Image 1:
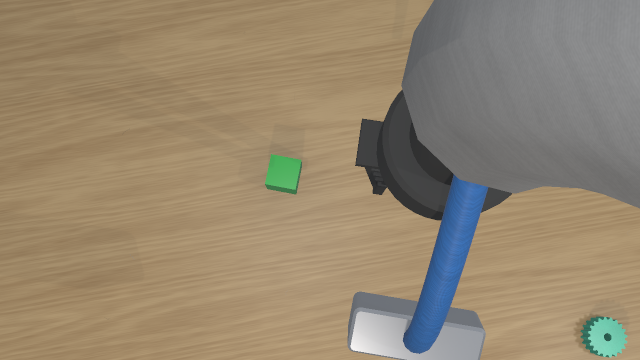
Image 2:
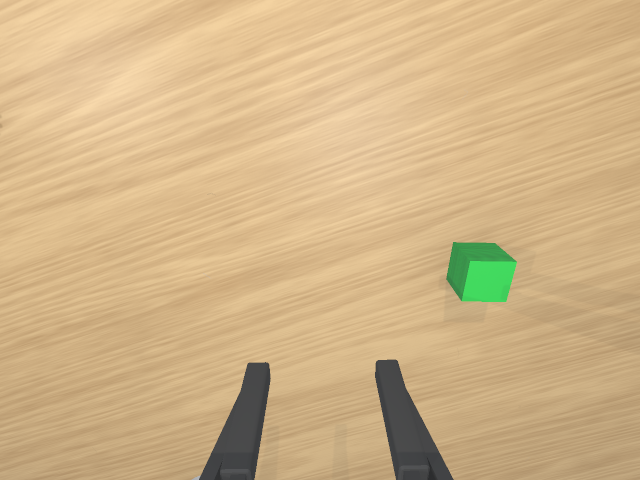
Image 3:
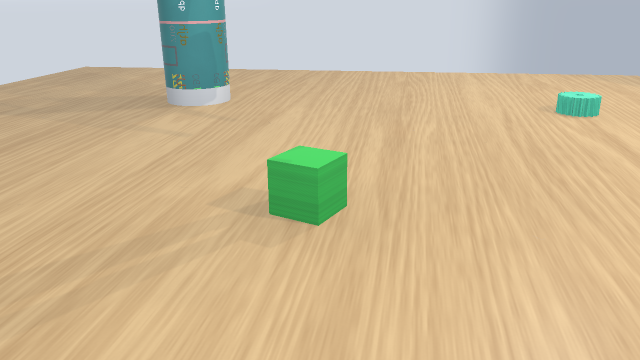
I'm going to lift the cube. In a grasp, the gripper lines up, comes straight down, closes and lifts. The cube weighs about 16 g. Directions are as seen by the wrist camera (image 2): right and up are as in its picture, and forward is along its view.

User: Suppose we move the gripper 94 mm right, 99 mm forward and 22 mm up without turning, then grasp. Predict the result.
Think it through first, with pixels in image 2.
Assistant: Open fingertips: (448, 273) and (503, 272)
Their height above the table: 9 mm
Way in: clear.
The fingers overlap it by 17 mm from their tips.
Width at the pads: 25 mm
Once gripped, the pads press on it head-on.
Weight: about 16 g
Center of mass: (478, 271), 3 mm horizontally from the middle of where it's gripped
The pads can hold that.
Answer: It's held firmly, and lifts cleanly.

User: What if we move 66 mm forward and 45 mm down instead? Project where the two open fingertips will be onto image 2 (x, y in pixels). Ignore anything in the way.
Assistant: (288, 409) and (354, 407)

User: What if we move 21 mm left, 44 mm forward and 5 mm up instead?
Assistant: (236, 322) and (312, 321)

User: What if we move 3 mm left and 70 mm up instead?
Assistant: (261, 154) and (366, 152)

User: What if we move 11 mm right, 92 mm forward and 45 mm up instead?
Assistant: (310, 234) and (368, 233)
